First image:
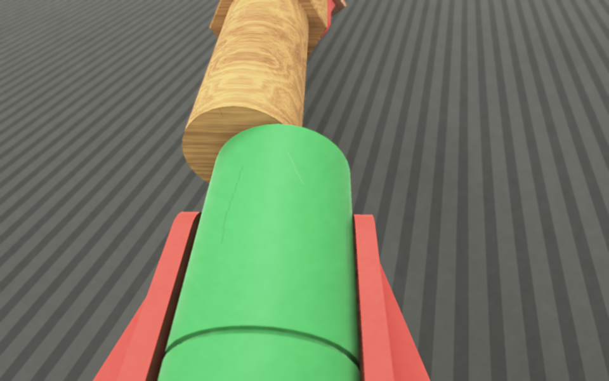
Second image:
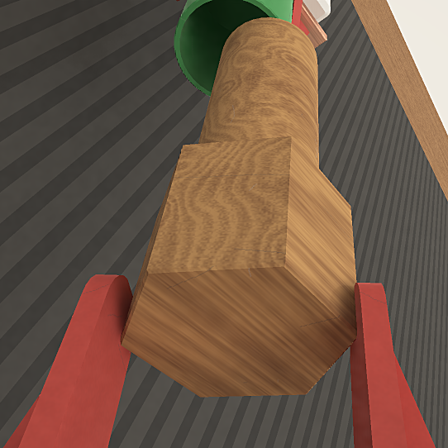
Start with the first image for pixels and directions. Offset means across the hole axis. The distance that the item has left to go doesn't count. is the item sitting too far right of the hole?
no
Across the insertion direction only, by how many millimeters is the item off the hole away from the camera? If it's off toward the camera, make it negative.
-5 mm
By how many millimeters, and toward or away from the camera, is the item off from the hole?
5 mm toward the camera.
